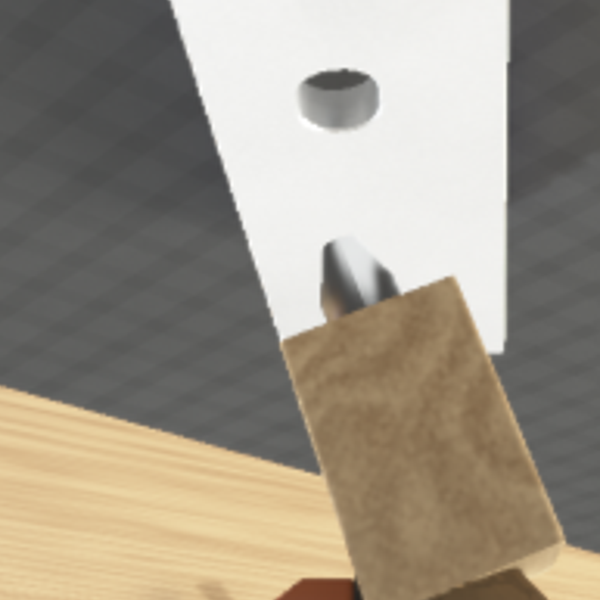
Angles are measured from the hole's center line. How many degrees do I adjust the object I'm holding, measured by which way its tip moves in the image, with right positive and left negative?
15°
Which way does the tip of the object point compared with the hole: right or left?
Left
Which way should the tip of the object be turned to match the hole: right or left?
Right
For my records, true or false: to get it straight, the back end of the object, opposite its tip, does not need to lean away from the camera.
True
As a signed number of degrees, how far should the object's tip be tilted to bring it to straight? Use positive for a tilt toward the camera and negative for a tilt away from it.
-7°
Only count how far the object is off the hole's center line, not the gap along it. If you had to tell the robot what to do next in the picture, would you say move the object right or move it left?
I'd say move it right.
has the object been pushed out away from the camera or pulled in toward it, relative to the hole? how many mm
pulled in toward the camera, 2 mm
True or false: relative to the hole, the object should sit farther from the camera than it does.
True
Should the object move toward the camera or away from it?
away
